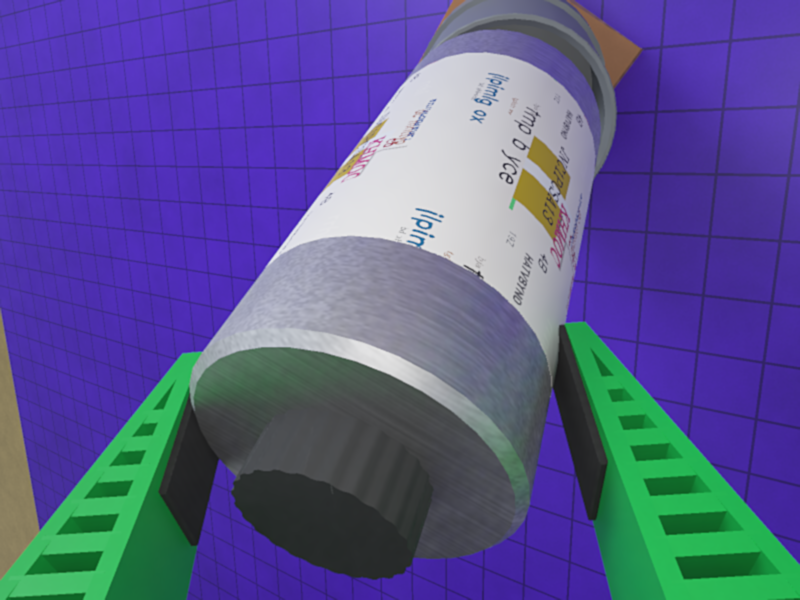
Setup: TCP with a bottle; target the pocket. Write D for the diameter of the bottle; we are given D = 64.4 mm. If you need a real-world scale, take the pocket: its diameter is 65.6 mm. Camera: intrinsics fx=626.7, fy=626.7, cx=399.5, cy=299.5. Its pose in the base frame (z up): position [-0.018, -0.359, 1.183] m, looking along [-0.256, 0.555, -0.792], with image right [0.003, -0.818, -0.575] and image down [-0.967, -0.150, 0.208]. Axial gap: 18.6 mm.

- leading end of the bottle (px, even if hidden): (496, 130)
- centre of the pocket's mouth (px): (507, 127)
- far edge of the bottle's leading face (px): (492, 209)
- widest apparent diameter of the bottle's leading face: 189 px
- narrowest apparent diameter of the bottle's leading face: 173 px
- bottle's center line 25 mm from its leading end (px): (478, 170)
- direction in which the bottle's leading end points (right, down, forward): [0.31, -0.65, 0.69]
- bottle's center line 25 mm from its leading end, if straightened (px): (493, 156)
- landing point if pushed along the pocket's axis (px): (497, 114)
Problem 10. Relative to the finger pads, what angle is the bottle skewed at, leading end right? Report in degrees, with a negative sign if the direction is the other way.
19.4
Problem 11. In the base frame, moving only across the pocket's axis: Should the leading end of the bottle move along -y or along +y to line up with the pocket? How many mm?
-y, 2 mm
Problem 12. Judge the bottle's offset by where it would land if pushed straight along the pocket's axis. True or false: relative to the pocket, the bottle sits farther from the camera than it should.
False
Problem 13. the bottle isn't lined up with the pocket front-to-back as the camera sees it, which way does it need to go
back, away from the camera
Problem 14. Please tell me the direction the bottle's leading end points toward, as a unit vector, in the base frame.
[0.45, 0.22, -0.86]
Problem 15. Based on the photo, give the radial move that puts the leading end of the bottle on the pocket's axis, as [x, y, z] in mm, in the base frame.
[-4.2, -2.4, -2.6]
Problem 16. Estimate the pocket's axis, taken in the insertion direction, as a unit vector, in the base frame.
[0.29, 0.41, -0.86]
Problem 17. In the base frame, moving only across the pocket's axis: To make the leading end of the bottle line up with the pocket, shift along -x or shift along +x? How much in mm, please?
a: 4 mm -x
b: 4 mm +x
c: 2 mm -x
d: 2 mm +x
a
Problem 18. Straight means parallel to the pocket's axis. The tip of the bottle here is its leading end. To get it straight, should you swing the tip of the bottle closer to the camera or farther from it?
farther
